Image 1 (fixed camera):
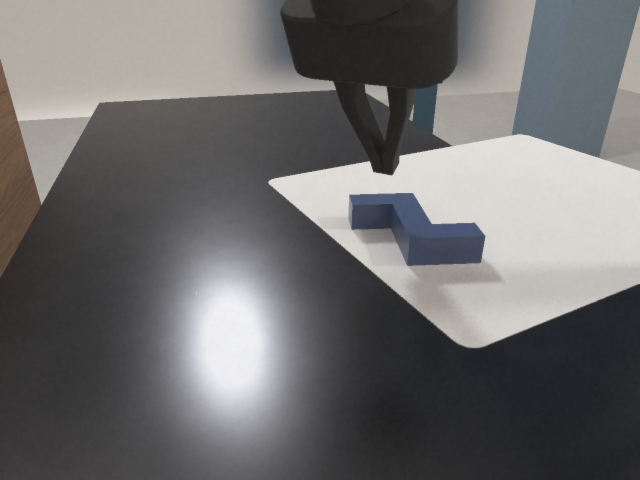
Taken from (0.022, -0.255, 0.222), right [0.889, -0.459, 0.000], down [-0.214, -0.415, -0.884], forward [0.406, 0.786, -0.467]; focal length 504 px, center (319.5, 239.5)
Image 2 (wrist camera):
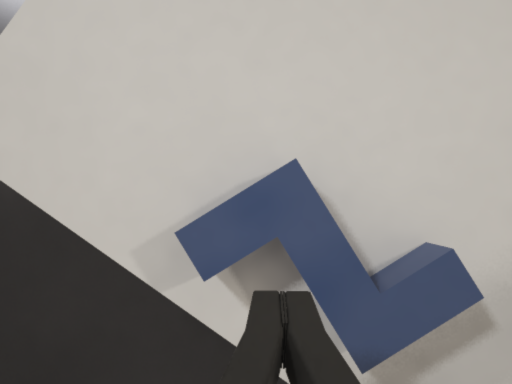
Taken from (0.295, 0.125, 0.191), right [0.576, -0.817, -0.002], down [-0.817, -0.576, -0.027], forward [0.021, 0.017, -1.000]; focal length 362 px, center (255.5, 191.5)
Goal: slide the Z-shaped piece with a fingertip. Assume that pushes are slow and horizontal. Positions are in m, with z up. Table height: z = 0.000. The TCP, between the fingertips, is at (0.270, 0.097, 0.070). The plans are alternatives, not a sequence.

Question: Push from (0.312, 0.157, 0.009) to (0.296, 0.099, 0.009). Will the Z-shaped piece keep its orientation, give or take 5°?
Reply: Yes

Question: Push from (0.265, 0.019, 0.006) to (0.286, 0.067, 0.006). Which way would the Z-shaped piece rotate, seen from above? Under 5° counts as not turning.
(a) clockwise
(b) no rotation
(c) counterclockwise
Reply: b

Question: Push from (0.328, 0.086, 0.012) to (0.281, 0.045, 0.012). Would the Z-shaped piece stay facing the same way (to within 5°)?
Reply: No
